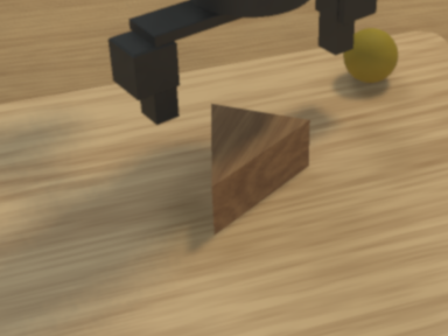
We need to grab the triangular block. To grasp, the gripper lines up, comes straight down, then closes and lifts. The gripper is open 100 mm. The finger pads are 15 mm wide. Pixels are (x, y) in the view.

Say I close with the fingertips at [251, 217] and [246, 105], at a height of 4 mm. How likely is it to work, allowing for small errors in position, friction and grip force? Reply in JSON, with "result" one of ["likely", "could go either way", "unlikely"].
{"result": "could go either way"}
